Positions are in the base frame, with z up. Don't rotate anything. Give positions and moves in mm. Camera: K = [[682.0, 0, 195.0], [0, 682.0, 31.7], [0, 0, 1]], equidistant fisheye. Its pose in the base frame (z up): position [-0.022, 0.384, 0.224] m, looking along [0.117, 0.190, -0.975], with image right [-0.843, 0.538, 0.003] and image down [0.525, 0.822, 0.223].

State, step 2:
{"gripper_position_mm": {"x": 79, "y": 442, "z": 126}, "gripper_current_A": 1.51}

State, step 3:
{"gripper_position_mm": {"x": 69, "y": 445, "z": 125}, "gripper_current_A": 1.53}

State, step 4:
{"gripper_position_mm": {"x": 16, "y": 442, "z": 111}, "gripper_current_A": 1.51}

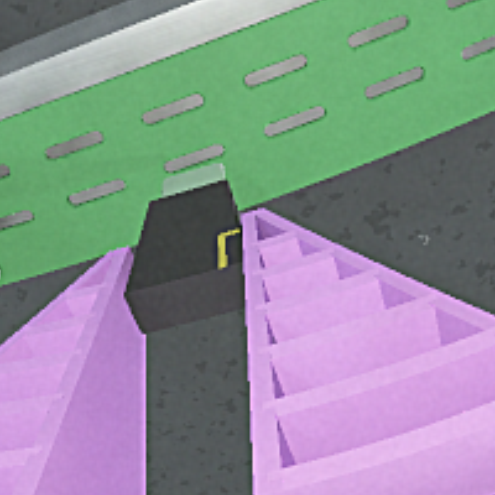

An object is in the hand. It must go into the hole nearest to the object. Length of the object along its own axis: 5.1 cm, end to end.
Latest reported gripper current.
1.51 A

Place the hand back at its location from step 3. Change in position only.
{"x": 53, "y": 3, "z": 14}
